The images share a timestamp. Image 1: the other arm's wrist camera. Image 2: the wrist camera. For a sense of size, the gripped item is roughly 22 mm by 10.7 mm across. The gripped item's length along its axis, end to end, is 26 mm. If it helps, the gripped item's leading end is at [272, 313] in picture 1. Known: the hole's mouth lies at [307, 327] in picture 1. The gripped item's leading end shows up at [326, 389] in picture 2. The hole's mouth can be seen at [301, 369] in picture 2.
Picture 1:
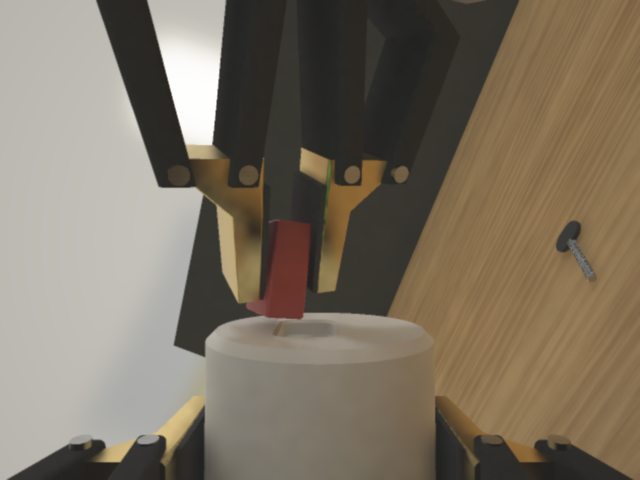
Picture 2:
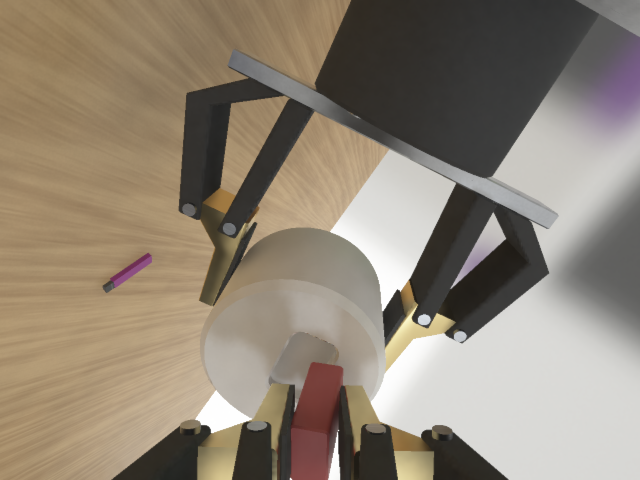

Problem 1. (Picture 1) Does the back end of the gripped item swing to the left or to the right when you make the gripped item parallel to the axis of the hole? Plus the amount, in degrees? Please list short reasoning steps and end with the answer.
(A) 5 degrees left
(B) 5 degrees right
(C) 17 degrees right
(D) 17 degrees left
Leading end at [272, 313]
20 mm back along its center line: [279, 244]
If it were straight, that would be at [273, 244]
The difference has a component of 6.6 px to the right
At about 3.46 px/mm, that's 6.6 / 3.46 = 1.9 mm
Its back end leans asin(1.9 / 20) = 5° that way, so its leading end points to the left
Answer: A
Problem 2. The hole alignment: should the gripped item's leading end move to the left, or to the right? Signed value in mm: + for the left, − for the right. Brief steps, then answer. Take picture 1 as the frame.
Leading end at [272, 313], hole at [307, 327]
Gap along the axis ≈ 3.8 mm
Pushed straight in, it lands at [272, 327]
Its miss has a component of 34.1 px to the left
Scale that way ≈ 3.49 px/mm
Offset = 34.1 / 3.49 = 9.8 mm
Answer: -9.8
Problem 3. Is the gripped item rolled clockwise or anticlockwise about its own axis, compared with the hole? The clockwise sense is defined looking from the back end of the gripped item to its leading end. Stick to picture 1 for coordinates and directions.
anticlockwise
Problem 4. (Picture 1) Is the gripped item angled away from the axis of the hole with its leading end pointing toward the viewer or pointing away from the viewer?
toward
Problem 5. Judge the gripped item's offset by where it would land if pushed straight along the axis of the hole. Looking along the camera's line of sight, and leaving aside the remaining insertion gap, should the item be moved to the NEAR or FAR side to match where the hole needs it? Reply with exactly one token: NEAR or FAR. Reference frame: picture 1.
NEAR
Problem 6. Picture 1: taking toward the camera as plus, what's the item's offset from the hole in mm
-0.8 mm
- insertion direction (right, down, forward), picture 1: [0.00, 1.00, -0.04]
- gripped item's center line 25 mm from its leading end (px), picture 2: [309, 455]
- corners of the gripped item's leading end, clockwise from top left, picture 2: [312, 361], [342, 366], [339, 415], [311, 410]
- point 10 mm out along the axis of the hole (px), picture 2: [296, 391]
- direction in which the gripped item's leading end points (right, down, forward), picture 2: [0.20, -0.40, 0.90]
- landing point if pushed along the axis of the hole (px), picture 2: [327, 381]
